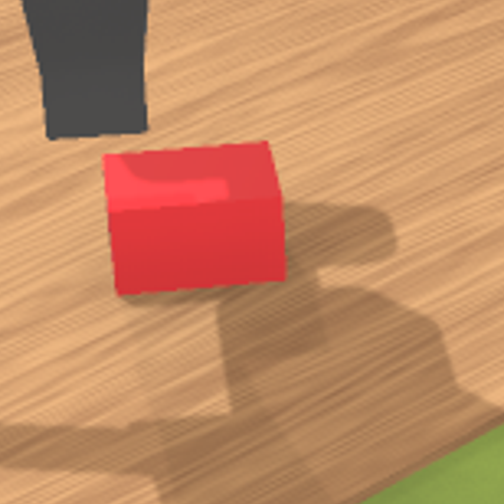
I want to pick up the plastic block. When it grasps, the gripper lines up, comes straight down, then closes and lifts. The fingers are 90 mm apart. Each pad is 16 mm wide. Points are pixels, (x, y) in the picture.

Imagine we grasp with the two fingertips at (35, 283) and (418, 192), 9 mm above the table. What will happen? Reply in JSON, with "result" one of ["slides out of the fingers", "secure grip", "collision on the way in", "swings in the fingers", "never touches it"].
{"result": "secure grip"}
